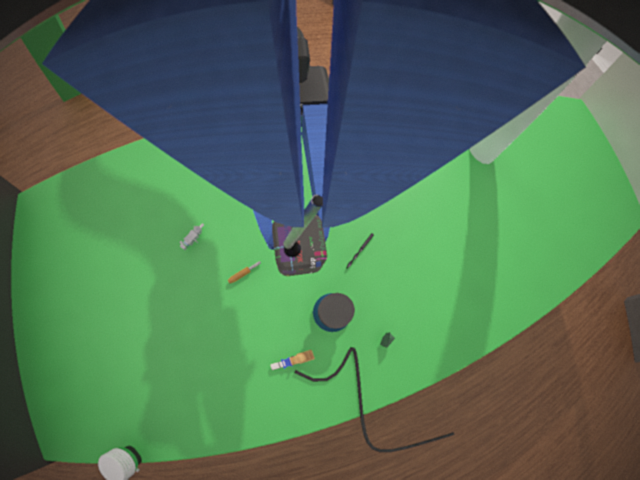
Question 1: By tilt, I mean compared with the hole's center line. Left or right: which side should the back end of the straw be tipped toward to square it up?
Left
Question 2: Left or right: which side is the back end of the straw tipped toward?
Right
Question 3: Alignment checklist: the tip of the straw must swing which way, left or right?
right
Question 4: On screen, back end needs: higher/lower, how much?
Lower, 1.8°
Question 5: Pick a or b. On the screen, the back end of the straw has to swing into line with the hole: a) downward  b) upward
a
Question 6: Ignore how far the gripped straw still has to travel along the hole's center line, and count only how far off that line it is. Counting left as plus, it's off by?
2.9 mm
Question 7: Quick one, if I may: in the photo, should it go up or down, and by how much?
Down, 1.5 mm
